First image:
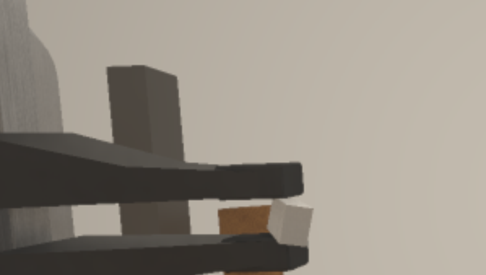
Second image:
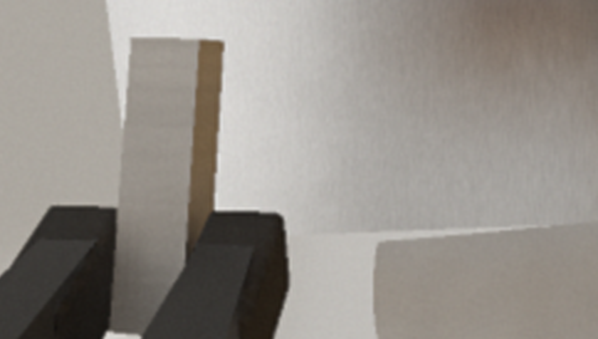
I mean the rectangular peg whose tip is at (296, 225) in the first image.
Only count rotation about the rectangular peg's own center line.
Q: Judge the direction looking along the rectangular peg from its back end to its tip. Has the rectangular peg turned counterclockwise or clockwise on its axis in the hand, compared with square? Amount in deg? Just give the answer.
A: 13.6 degrees counterclockwise
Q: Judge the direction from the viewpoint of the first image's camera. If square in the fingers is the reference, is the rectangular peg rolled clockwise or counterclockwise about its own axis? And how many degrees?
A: 13.6 degrees clockwise
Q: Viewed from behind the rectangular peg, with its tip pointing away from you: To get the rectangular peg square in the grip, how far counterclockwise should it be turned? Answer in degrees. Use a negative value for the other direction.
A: -13.6
